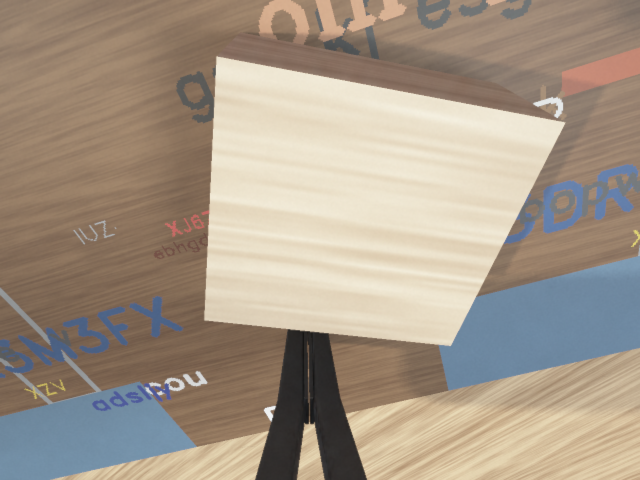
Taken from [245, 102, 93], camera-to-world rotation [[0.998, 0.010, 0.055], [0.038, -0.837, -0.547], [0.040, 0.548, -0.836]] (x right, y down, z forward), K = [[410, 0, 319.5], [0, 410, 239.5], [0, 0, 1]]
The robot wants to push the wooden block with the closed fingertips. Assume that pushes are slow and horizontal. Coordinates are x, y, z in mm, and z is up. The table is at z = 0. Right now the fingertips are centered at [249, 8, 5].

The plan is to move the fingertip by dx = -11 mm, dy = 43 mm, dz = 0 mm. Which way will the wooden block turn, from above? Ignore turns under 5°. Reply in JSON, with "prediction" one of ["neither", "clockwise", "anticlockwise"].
{"prediction": "clockwise"}

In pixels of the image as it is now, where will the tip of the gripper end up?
[264, 215]

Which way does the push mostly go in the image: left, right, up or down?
up

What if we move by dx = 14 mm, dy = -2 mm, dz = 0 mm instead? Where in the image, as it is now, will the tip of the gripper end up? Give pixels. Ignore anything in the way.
[352, 343]
